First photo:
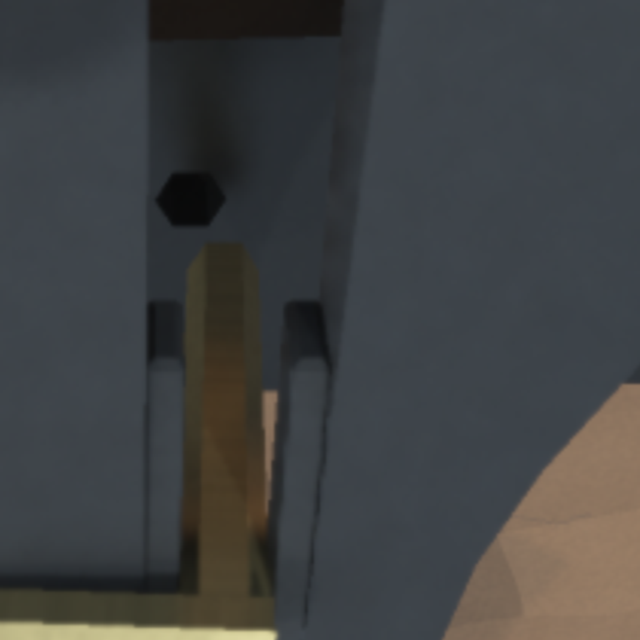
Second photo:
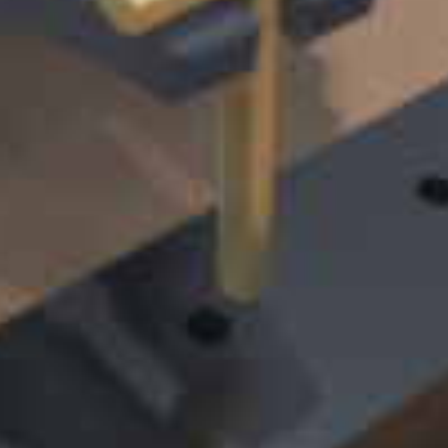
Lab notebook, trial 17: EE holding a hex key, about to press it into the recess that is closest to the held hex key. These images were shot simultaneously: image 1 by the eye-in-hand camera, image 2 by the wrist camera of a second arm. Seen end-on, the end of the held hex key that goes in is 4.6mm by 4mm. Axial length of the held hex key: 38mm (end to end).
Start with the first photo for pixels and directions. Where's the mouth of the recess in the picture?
(190, 199)

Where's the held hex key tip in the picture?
(223, 268)

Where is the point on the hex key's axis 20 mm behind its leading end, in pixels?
(222, 447)

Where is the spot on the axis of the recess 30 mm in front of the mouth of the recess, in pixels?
(206, 502)

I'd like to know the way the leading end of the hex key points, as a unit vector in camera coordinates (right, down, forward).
[0.05, -0.60, 0.80]

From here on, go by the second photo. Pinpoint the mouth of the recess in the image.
(207, 327)

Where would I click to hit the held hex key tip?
(242, 284)

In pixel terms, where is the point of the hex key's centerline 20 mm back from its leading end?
(246, 107)

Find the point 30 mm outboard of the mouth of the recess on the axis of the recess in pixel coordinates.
(243, 71)

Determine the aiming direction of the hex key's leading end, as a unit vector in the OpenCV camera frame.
[0.05, 0.81, 0.58]

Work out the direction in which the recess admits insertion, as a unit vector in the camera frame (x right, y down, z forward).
[-0.03, 0.79, 0.61]

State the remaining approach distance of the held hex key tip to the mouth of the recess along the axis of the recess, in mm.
5.7 mm

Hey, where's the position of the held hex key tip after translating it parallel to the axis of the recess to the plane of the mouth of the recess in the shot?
(235, 328)

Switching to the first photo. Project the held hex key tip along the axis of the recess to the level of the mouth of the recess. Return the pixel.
(219, 220)

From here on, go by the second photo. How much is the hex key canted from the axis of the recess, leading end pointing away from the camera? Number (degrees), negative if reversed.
-1

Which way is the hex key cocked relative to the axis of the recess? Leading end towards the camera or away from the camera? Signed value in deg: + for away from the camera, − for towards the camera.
-1

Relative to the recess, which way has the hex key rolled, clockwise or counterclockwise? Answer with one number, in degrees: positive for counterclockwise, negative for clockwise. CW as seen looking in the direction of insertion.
-1

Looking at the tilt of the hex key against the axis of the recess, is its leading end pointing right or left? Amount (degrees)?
5 deg right

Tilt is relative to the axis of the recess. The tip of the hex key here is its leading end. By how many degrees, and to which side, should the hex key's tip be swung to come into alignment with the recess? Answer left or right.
5 degrees, left

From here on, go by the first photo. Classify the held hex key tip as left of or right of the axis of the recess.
right

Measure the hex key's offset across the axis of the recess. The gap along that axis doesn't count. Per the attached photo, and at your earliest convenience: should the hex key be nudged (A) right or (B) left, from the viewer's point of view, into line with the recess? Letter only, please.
B
